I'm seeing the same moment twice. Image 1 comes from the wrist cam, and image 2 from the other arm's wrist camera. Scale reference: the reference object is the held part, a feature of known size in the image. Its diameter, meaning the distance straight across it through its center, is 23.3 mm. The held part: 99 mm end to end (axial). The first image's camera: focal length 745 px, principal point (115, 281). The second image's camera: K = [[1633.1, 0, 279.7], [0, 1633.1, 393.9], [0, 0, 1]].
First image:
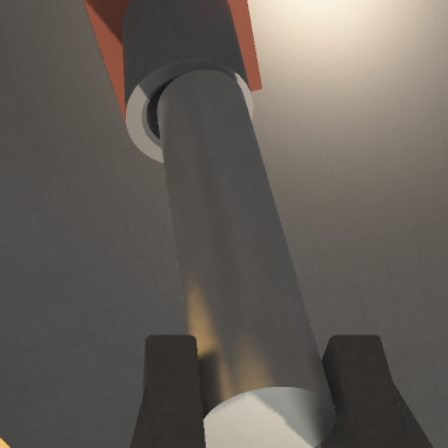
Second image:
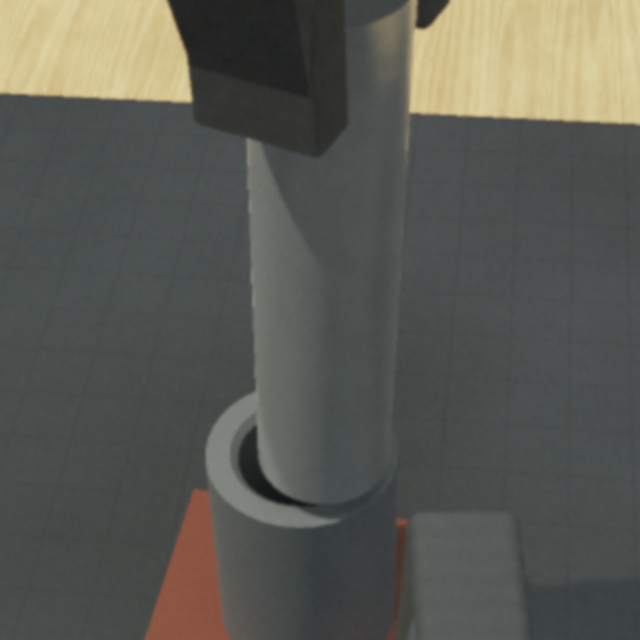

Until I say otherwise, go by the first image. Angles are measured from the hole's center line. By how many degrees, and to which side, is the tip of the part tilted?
2° to the left
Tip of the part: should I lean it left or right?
Right.
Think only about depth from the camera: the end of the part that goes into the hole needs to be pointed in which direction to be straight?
Toward the camera
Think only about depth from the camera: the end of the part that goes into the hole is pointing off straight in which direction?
Away from the camera
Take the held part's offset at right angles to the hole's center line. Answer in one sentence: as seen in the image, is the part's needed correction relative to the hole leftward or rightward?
Its needed correction is leftward.
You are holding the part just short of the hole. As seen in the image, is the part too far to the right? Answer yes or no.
Yes
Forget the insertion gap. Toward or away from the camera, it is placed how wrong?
Too much toward the camera
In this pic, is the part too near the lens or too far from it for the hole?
Too near
